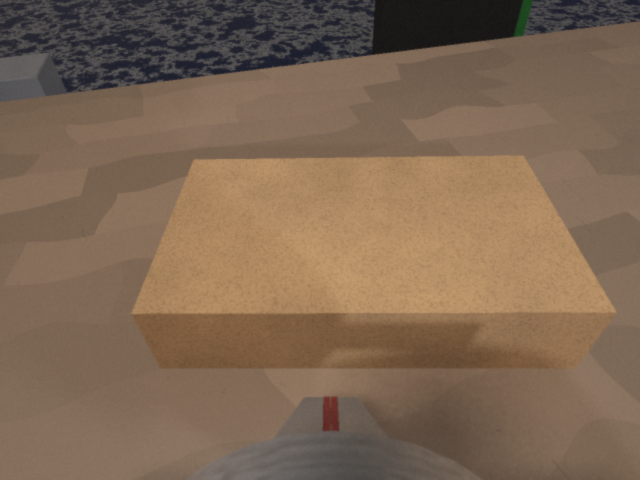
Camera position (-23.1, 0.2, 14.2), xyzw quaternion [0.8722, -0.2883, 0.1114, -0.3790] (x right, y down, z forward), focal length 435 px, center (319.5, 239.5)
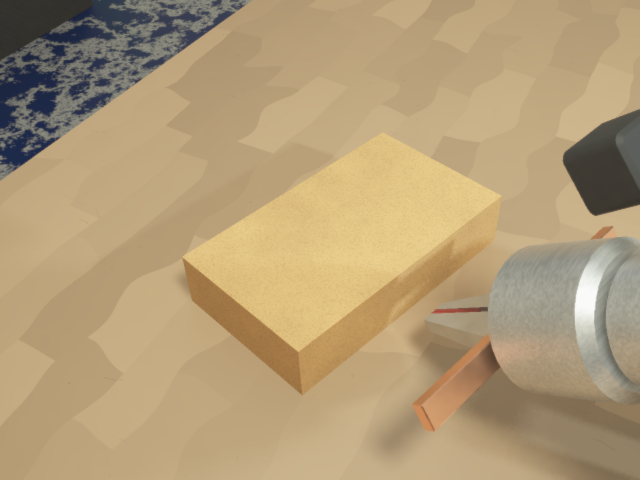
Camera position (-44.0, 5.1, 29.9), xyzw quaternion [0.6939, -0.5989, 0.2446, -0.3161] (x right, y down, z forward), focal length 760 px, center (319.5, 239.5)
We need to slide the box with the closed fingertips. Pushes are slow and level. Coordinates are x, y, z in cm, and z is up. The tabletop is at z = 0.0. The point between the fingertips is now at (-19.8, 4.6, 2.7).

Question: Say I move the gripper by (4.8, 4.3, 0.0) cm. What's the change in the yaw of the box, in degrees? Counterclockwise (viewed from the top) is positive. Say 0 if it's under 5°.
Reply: 0

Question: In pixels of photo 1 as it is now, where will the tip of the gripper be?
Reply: (363, 244)

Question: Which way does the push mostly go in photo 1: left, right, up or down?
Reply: up

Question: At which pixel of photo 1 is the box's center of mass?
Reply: (360, 250)

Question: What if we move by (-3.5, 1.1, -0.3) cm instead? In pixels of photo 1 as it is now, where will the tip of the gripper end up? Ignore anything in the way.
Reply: (197, 453)

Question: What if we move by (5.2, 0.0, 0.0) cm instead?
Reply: (458, 313)
